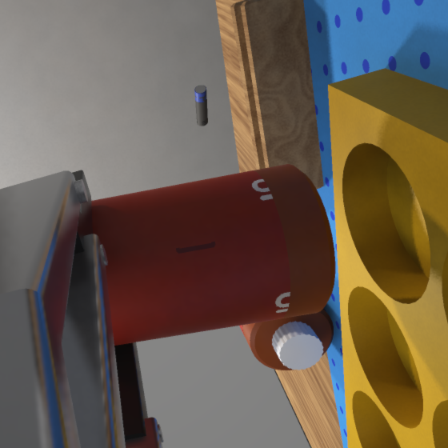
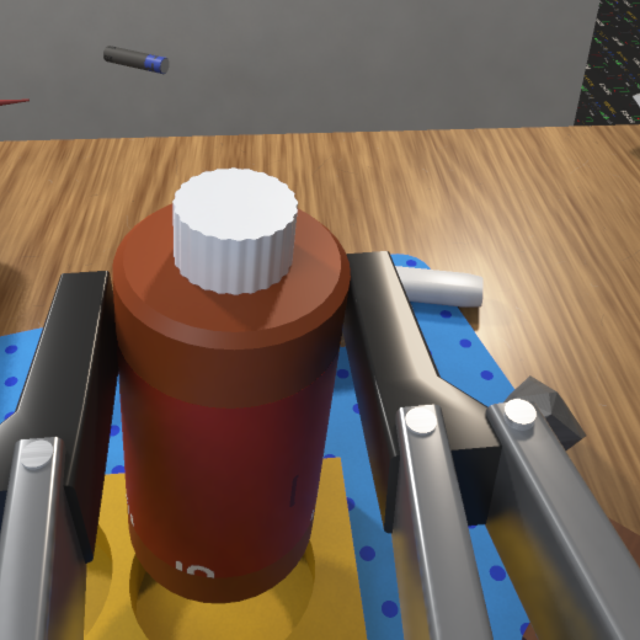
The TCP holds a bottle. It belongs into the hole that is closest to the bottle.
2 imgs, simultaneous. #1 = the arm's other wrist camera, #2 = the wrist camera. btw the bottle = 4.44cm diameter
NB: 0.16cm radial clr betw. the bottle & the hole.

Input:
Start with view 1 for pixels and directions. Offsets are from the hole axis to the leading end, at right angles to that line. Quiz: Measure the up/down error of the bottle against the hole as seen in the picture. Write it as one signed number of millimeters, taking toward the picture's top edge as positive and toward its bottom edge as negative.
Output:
+1 mm
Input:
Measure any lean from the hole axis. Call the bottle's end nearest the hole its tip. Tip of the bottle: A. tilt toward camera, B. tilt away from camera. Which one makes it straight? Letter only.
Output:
A
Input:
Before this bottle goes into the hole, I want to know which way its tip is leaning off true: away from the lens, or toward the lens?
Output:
Away from the lens
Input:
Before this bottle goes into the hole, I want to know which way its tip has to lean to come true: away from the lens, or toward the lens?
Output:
Toward the lens
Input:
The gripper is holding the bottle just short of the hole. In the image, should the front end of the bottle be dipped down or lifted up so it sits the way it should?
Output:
up
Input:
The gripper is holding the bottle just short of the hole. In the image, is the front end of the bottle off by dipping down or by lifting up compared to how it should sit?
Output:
down
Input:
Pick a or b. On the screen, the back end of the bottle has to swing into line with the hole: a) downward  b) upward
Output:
a
